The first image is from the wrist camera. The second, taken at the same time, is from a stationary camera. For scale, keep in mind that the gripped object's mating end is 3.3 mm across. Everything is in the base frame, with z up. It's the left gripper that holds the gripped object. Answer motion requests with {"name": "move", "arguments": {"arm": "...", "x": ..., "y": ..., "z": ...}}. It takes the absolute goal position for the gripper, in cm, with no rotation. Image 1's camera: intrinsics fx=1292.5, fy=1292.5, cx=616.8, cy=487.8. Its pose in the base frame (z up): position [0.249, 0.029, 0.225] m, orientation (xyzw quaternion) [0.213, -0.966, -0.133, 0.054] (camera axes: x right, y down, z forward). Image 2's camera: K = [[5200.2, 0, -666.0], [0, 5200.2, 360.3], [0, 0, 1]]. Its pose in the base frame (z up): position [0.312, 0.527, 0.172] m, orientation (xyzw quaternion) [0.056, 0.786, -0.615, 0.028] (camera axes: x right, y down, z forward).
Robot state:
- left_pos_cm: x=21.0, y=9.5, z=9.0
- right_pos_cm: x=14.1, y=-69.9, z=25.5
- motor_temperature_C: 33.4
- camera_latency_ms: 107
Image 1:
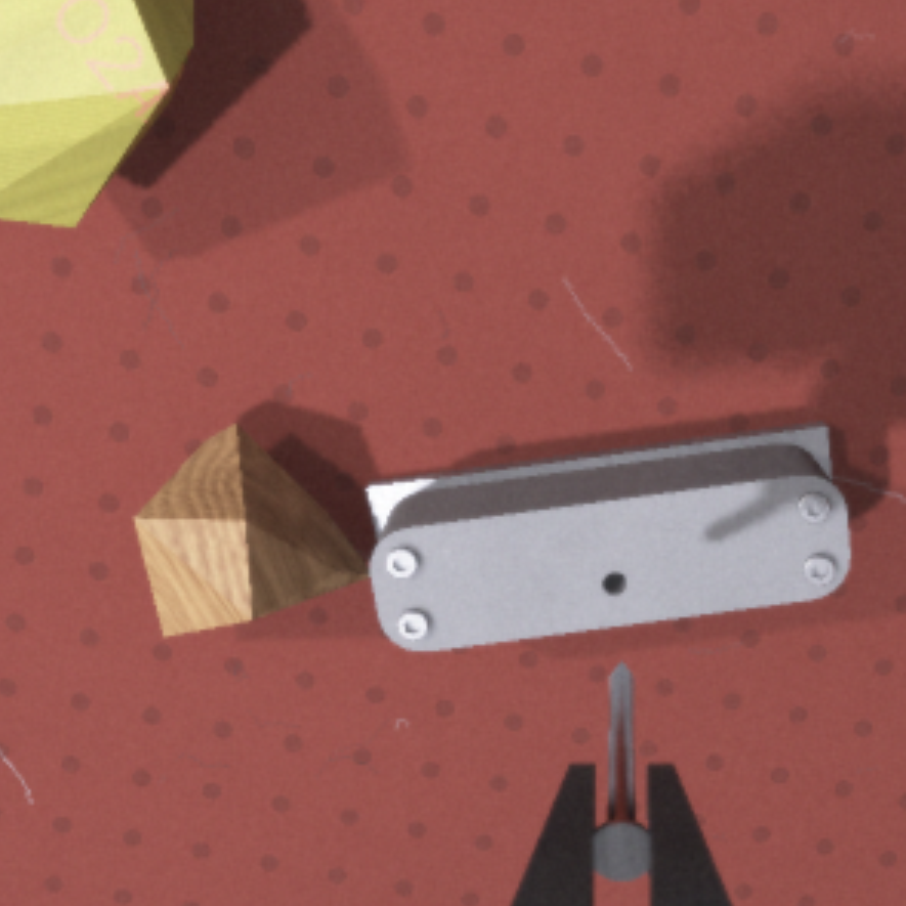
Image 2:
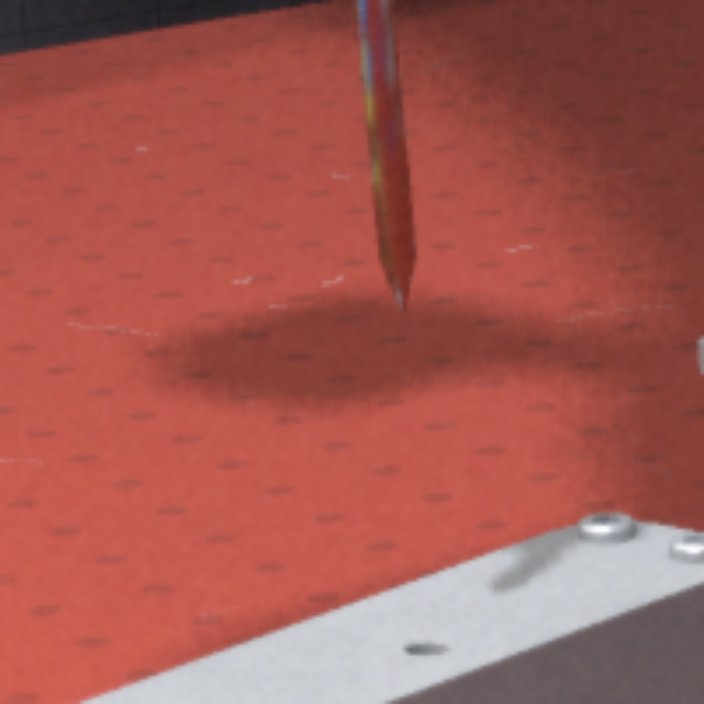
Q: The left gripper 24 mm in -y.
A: {"name": "move", "arguments": {"arm": "left", "x": 21.0, "y": 7.1, "z": 9.0}}
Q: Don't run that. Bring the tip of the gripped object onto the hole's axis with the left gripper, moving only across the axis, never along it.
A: {"name": "move", "arguments": {"arm": "left", "x": 21.0, "y": 9.4, "z": 9.0}}
